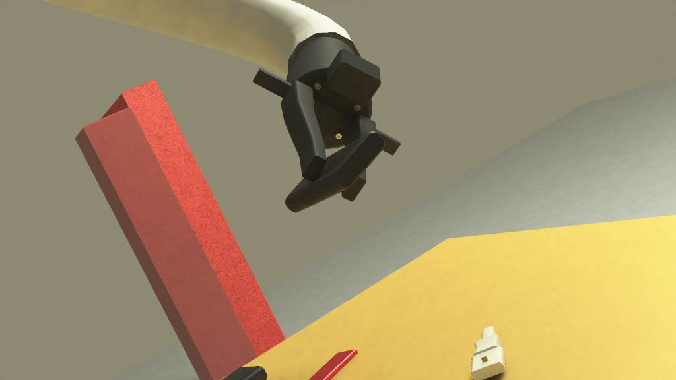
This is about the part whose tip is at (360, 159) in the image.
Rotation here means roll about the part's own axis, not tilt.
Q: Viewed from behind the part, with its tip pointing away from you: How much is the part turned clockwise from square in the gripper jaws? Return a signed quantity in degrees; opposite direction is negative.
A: -19.6
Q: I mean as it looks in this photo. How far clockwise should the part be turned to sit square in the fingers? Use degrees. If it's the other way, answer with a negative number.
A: -19.6
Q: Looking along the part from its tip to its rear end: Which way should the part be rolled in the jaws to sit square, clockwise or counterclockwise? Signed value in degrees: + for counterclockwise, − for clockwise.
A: 19.6
